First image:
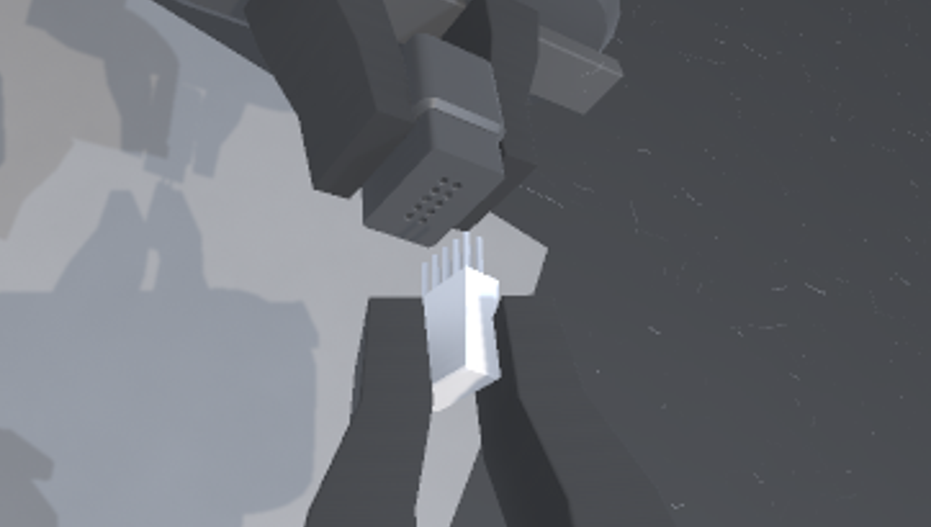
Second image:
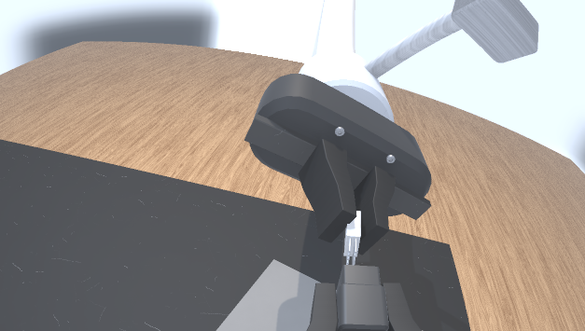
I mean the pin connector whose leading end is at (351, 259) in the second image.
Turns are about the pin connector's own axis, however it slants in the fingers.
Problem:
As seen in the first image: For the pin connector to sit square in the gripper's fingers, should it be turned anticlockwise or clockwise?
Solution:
anticlockwise
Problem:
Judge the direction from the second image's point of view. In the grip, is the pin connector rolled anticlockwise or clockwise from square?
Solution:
anticlockwise
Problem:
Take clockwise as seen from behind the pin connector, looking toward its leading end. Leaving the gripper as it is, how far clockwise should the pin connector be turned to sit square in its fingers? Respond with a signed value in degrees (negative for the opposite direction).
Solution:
-29
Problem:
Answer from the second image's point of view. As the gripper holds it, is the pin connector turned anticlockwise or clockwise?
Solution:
anticlockwise
